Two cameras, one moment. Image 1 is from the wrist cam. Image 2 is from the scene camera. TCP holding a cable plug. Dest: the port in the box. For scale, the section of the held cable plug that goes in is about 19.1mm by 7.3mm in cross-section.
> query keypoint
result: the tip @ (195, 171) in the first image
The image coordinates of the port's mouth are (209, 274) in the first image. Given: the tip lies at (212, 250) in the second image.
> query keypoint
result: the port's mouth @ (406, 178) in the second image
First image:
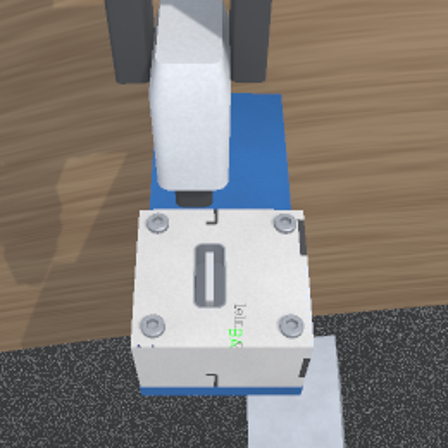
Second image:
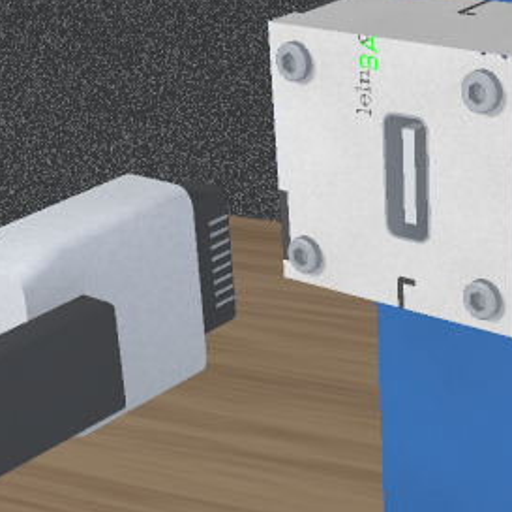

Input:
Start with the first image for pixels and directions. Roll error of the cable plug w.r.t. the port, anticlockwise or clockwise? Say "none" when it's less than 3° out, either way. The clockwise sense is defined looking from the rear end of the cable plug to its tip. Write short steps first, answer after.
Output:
Across its tip, its midline runs from (177, 171) to (213, 171)
Matched to the port, that would run from (177, 171) to (213, 171)
So it's rolled about 0°
Final answer: none
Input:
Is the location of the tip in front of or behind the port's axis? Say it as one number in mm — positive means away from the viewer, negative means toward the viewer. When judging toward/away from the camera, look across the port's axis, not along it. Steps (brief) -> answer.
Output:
The first image: tip at (195, 171), port at (209, 274)
The second image: tip at (212, 250), port at (406, 178)
Let g be the gap along the axis, d the offset away from the first image's camera, and s the offset to the right in the first image
s ≈ -2.9 mm
In the first image it looks 21.2 mm out along the axis: 0.54 g + 0.84 d + 0.01 s = 21.2
In the second image it looks -3.1 mm across the axis (down is positive): 0.87 d - 0.49 s = -3.1
Solving: g = 47.4 mm, d = -5.2 mm
Final answer: -5.2
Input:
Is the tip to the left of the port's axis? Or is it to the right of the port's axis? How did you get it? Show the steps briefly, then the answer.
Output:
Tip at (195, 171), port at (209, 274)
Gap along the axis ≈ 47.5 mm
Pushed straight in, it lands at (199, 291)
Its miss has a component of 10.8 px to the left
Scale that way ≈ 3.8 px/mm
Offset = 10.8 / 3.8 = 2.8 mm
Final answer: Left
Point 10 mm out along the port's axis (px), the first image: (209, 253)
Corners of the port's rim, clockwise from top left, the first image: (195, 244), (224, 244), (224, 306), (194, 306)
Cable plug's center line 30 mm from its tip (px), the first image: (191, 57)
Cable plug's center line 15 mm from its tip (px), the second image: (134, 288)
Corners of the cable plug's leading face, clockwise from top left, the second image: (186, 177), (227, 186), (237, 321), (198, 310)
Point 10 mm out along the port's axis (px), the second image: (367, 198)
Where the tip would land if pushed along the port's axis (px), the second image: (420, 148)
